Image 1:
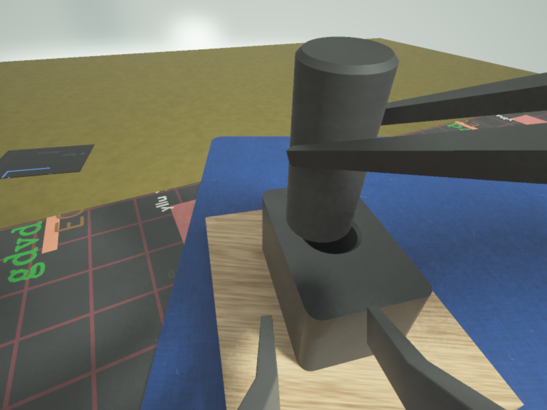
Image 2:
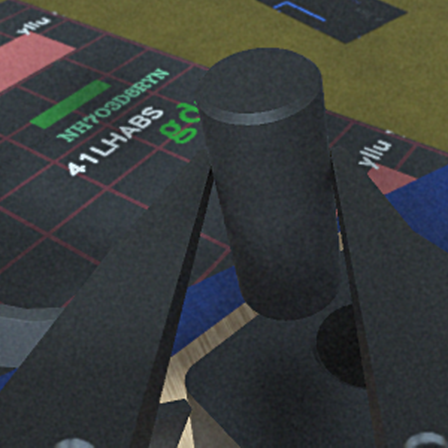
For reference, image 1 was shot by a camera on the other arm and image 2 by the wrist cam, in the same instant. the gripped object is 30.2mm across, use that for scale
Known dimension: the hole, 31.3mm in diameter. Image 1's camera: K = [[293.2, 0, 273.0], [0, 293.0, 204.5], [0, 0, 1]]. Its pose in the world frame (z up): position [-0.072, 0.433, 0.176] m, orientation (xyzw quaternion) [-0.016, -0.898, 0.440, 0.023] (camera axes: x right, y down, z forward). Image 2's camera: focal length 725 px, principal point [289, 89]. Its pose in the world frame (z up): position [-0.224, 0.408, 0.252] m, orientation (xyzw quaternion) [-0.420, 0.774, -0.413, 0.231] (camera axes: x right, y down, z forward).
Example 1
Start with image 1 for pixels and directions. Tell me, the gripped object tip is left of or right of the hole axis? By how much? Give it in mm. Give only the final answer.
7 mm left
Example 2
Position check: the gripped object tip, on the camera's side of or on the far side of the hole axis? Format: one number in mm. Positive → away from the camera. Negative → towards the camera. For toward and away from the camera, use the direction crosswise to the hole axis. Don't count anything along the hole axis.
-22
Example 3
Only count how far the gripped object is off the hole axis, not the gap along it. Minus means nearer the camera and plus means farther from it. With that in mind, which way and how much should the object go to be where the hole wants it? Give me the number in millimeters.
+22 mm
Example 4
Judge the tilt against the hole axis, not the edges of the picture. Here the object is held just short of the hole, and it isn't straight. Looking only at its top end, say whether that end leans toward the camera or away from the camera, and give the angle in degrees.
Toward the camera, 6°
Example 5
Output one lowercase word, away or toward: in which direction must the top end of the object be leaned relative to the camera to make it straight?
away
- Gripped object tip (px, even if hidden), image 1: [318, 219]
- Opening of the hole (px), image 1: [330, 231]
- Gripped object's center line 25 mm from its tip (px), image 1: [325, 177]
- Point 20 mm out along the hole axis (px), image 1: [335, 203]
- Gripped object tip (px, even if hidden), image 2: [291, 280]
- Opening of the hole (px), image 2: [366, 338]
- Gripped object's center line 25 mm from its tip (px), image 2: [281, 220]
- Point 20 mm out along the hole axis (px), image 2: [369, 295]
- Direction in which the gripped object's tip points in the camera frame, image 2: [0.11, 0.81, 0.58]
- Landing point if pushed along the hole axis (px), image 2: [292, 336]
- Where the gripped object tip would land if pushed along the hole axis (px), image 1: [312, 256]
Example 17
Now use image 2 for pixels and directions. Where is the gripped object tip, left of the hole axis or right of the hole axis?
Left
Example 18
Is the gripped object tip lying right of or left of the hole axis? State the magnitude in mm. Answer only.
23 mm left
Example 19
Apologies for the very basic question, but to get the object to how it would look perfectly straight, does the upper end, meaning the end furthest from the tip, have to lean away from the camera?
Yes
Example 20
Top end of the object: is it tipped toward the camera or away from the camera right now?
toward
